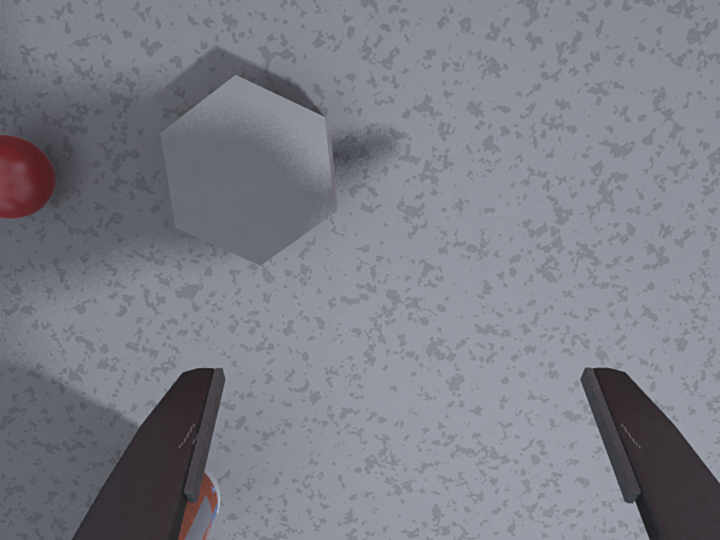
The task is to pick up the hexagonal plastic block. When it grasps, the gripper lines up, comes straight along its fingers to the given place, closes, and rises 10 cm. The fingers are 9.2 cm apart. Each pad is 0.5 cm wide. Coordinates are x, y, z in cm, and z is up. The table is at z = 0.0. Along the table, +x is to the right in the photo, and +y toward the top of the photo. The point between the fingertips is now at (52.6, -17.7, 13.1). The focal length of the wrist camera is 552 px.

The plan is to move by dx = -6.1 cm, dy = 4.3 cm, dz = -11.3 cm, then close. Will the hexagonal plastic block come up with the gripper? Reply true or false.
true
